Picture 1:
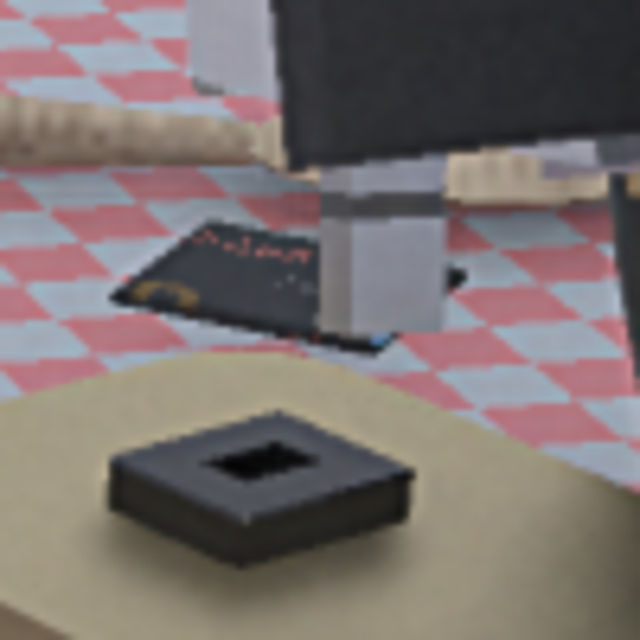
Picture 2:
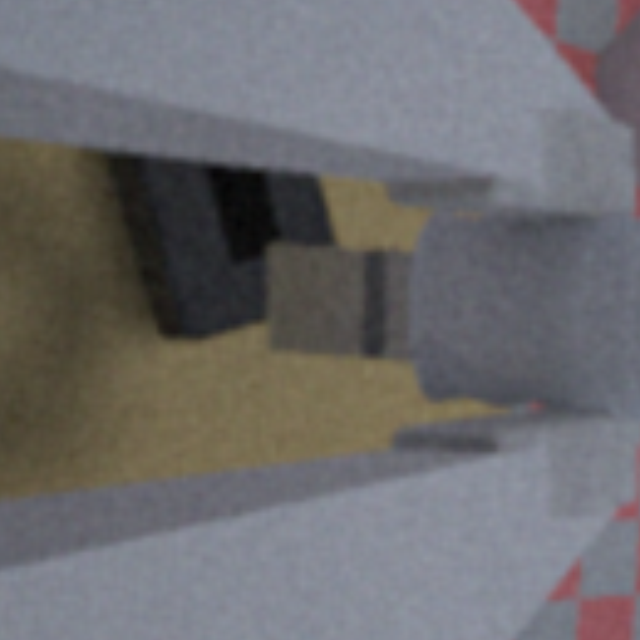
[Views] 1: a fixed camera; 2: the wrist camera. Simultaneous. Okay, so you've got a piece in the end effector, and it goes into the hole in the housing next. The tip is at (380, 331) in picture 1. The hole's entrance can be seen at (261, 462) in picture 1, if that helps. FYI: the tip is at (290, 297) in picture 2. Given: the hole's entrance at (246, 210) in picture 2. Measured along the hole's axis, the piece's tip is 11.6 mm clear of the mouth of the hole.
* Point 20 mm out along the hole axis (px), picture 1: (283, 229)
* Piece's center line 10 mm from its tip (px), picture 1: (382, 206)
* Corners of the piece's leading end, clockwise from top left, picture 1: (321, 331), (409, 327), (440, 331), (352, 336)
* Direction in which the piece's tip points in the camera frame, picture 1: [0.02, 0.99, 0.16]
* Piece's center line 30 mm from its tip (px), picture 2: (617, 318)
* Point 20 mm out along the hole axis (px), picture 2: (390, 199)
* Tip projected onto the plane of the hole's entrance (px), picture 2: (210, 298)
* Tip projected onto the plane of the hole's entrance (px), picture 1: (367, 466)
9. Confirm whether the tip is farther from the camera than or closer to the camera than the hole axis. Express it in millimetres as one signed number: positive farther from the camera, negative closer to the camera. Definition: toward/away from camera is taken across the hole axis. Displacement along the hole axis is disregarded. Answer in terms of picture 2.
-4.0
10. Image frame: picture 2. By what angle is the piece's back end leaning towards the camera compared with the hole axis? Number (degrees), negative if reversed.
-15
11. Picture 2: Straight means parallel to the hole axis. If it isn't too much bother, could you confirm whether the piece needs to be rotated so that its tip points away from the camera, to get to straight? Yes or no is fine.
Yes
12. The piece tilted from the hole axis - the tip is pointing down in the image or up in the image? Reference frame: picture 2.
Up
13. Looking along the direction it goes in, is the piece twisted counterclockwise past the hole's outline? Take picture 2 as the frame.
No.
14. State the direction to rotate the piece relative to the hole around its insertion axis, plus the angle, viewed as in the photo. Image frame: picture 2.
counterclockwise, 15°
